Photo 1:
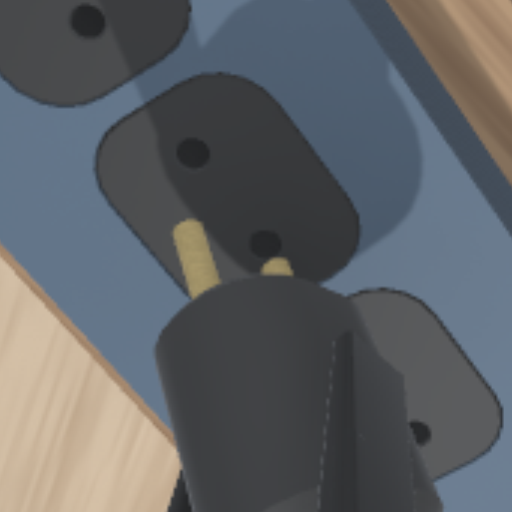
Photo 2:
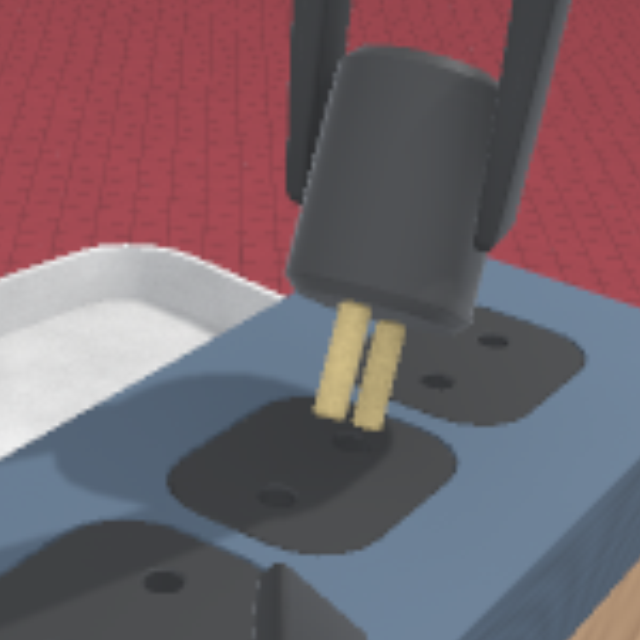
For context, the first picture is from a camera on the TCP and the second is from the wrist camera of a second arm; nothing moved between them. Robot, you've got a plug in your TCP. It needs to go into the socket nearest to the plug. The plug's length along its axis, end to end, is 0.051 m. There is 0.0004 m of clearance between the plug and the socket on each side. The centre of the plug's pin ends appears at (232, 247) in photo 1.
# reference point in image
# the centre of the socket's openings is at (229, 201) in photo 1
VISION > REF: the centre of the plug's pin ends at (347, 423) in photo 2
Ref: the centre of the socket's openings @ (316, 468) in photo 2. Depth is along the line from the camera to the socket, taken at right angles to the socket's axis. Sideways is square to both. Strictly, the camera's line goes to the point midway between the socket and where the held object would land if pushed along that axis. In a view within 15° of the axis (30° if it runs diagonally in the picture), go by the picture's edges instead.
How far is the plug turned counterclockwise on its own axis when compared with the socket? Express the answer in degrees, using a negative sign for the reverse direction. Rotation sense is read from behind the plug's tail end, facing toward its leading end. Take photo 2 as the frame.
+10

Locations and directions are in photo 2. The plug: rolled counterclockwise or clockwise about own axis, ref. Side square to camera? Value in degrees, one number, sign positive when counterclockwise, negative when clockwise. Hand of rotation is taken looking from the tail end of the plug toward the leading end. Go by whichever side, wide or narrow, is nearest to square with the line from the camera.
-17

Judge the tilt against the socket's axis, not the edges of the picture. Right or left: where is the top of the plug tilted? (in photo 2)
right

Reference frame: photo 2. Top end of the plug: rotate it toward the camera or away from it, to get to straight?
Toward

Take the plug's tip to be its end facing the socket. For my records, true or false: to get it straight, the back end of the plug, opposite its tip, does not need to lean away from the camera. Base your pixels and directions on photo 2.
True

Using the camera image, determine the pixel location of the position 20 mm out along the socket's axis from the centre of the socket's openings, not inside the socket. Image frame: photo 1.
(205, 269)

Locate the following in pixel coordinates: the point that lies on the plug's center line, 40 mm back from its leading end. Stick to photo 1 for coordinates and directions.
(310, 478)

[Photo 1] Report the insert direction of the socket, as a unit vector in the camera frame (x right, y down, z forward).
[-0.02, -0.39, 0.92]

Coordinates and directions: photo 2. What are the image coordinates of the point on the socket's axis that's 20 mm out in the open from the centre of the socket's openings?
(330, 340)

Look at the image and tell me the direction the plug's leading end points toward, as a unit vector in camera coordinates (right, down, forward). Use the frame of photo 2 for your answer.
[-0.24, 0.96, -0.14]

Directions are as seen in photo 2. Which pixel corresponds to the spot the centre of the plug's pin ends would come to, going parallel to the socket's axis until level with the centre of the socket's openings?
(343, 459)

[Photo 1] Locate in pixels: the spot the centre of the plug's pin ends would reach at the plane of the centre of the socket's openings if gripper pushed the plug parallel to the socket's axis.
(238, 228)

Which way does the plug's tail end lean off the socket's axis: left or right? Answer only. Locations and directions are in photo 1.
Right

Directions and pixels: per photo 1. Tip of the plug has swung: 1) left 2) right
1
